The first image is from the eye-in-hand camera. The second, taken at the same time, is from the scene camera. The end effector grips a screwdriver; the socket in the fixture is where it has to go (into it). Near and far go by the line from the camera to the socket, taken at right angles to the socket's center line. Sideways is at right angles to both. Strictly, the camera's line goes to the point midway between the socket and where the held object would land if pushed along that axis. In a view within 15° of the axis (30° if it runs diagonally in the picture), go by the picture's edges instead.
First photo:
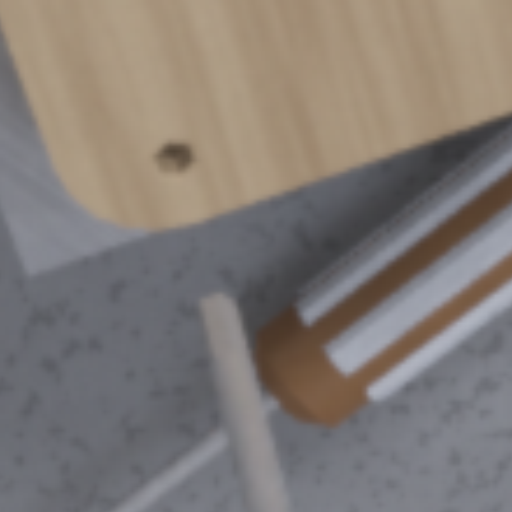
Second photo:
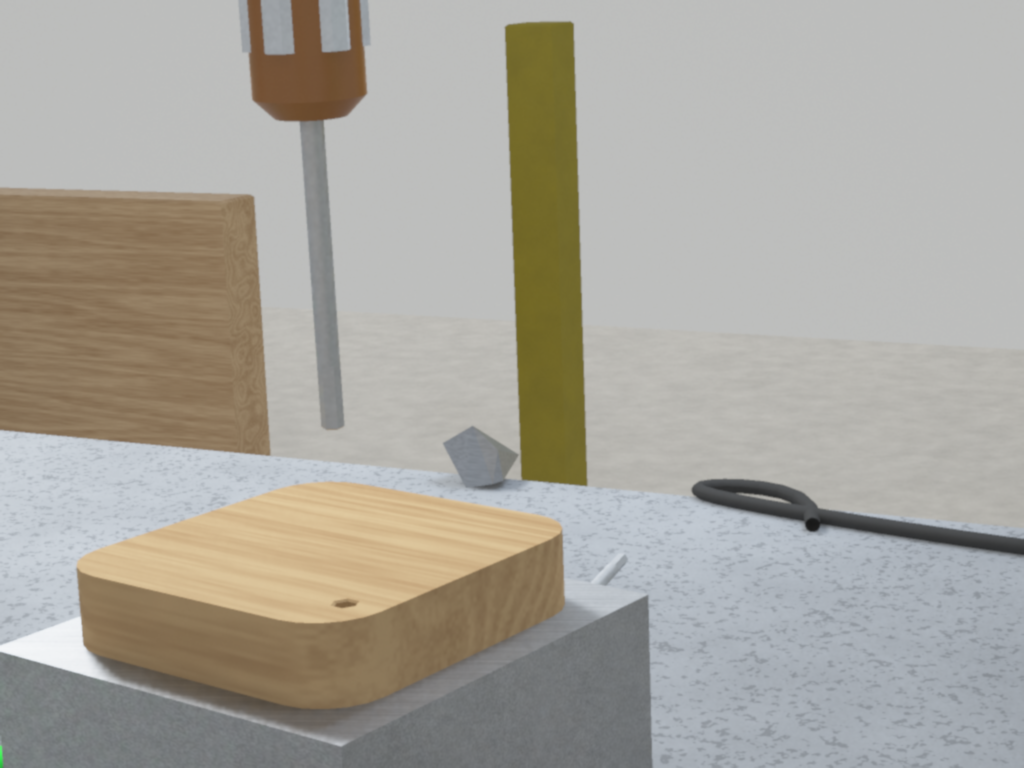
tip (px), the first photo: [215, 308]
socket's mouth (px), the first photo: [174, 160]
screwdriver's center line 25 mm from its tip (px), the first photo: [257, 468]
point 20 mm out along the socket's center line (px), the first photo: [207, 259]
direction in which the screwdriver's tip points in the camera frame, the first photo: [0.05, -0.59, 0.81]
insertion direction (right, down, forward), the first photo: [0.03, -0.57, 0.82]
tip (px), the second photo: [333, 427]
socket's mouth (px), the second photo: [345, 603]
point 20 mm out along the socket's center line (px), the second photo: [338, 479]
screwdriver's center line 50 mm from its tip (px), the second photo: [310, 99]
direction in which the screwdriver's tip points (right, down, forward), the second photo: [0.04, 0.97, 0.24]
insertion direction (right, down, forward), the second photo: [0.04, 0.98, 0.21]
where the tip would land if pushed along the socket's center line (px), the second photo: [343, 604]
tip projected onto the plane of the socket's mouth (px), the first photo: [168, 164]

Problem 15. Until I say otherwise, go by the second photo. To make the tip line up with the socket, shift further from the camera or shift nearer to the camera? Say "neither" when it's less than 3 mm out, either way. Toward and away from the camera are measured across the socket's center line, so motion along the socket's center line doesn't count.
neither

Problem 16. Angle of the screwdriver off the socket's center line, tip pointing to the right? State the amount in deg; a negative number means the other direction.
1

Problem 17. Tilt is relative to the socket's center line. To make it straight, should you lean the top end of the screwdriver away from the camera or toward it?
away

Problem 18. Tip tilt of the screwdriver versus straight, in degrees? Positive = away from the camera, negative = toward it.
+2°

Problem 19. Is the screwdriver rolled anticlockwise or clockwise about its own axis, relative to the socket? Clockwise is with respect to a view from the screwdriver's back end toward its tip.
clockwise

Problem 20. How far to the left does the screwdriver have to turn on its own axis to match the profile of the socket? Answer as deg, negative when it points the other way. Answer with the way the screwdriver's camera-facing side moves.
-23

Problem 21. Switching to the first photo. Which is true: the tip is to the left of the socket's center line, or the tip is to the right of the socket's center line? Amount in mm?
left, 0.6 mm

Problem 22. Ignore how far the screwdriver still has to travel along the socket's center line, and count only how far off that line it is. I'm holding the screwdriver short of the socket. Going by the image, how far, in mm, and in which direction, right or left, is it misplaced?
0.6 mm, left
